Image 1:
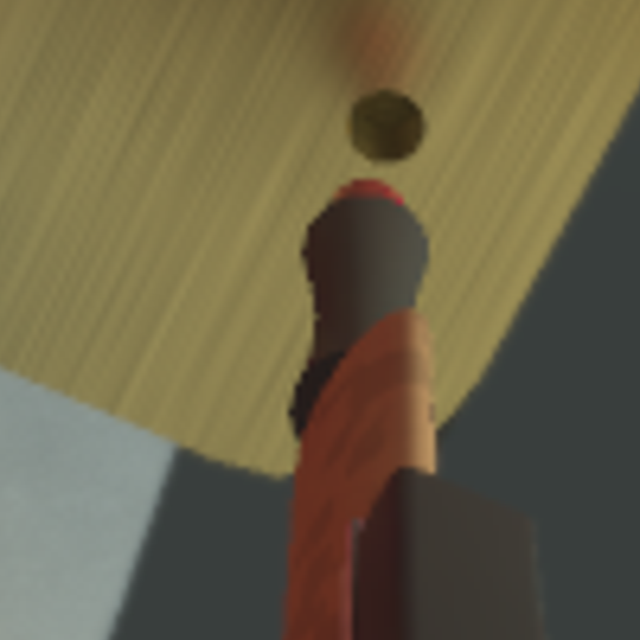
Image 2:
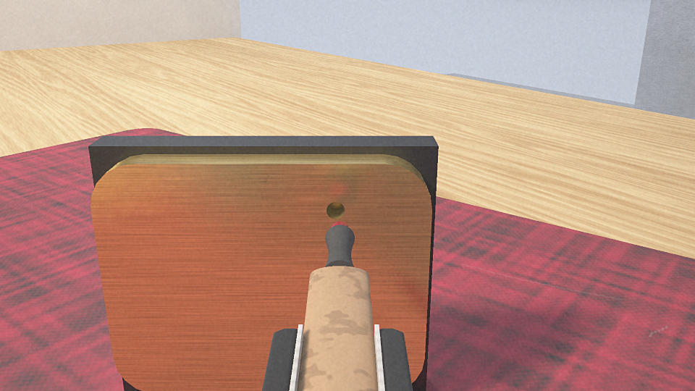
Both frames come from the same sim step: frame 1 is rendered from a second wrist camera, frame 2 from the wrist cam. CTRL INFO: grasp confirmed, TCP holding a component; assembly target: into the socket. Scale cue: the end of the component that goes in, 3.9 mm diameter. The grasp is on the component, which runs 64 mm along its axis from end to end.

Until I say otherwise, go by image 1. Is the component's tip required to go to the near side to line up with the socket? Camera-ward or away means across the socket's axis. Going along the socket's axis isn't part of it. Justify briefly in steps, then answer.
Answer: Image 1: tip at (366, 206), socket at (385, 127)
Image 2: tip at (340, 227), socket at (335, 210)
Let g be the gap along the axis, d the offset away from image 1's camera, and s the offset to the right in image 1
s ≈ -0.9 mm
In image 1 it looks 3.9 mm out along the axis: 0.36 g + 0.93 d + 0.01 s = 3.9
In image 2 it looks 3.6 mm out along the axis: 0.36 g - 0.44 d - 0.82 s = 3.6
Solving: g = 8.9 mm, d = 0.8 mm
=> Yes

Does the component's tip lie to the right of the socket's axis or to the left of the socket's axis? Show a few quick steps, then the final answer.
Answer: Tip at (366, 206), socket at (385, 127)
Gap along the axis ≈ 8.8 mm
Pushed straight in, it lands at (367, 141)
Its miss has a component of 18.0 px left
Scale that way ≈ 19.06 px/mm
Offset = 18.0 / 19.06 = 0.9 mm
=> Left
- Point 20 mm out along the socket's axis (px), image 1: (386, 286)
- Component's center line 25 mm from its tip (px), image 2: (339, 283)
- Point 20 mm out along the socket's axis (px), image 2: (333, 247)
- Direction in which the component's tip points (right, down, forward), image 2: [-0.01, -0.34, 0.94]
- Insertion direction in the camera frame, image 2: [0.00, -0.34, 0.94]
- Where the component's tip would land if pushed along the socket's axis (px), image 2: (340, 212)

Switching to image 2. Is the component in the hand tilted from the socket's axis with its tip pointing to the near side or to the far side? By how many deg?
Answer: 0°
